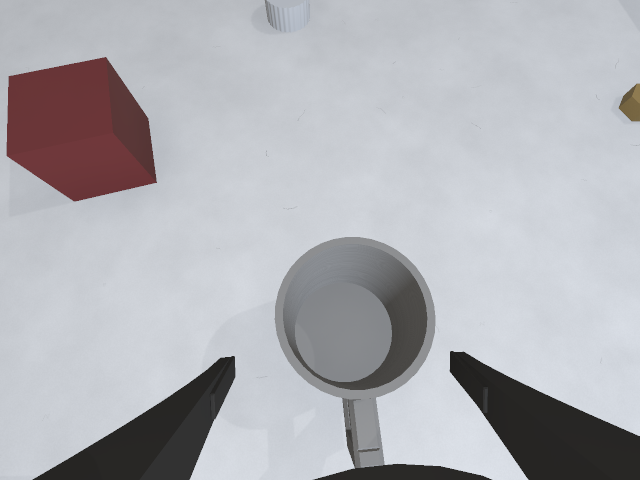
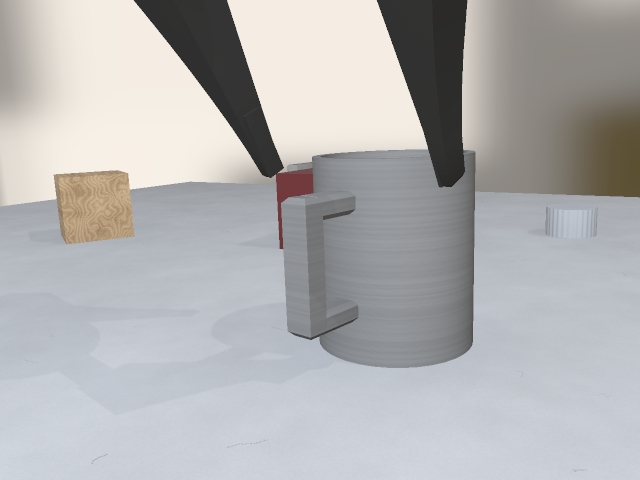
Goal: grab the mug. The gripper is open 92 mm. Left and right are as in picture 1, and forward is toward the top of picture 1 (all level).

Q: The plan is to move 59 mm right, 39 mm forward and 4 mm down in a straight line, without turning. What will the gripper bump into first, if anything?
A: The mug
